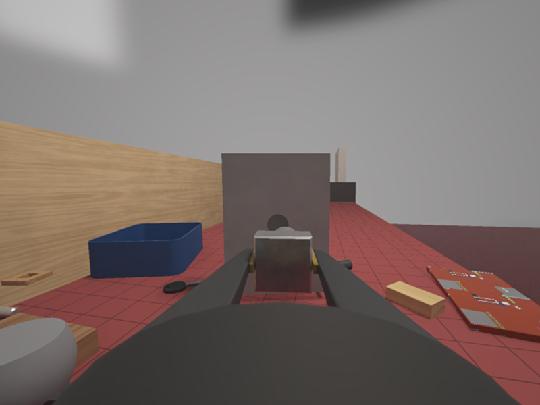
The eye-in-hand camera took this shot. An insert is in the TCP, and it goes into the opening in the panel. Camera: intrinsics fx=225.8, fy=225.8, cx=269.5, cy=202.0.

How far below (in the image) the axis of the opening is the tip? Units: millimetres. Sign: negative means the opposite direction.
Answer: +1

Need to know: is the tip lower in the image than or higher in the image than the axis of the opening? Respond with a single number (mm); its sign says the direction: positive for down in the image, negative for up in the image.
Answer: +1

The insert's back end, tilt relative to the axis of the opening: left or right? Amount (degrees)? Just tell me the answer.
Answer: Left, 8.8°

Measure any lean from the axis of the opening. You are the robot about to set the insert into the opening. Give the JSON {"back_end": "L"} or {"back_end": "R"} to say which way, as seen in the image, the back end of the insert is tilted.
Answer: {"back_end": "L"}

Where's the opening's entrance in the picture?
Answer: (277, 224)

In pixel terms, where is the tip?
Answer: (285, 241)

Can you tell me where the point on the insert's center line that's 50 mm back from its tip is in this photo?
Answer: (282, 264)

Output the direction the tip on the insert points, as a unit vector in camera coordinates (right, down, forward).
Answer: [0.09, -0.08, 0.99]

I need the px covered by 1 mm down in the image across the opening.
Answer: 1.0

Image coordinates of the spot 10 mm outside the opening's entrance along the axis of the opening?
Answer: (278, 226)

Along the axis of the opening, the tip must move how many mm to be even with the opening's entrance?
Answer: Hard to tell when looking along the axis: probably 56 to 81 mm. A look from the side would settle it.

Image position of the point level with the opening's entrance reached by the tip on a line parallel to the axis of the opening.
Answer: (277, 225)
